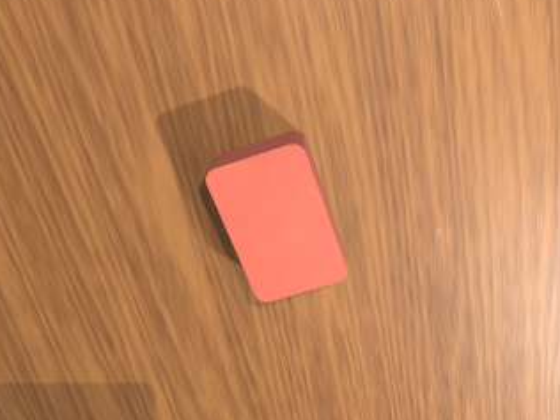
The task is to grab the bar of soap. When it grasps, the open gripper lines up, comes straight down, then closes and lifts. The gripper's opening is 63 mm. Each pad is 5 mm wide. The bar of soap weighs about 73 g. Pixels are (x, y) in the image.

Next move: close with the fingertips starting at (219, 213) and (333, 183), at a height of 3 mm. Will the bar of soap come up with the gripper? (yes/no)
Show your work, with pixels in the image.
Way in: clear.
The fingers overlap it by 20 mm from their tips.
Width at the pads: 50 mm
Once gripped, the pads press on it head-on.
Weight: about 73 g
Center of mass: (280, 218), 8 mm horizontally from the middle of where it's gripped
The pads can hold that.
Answer: yes
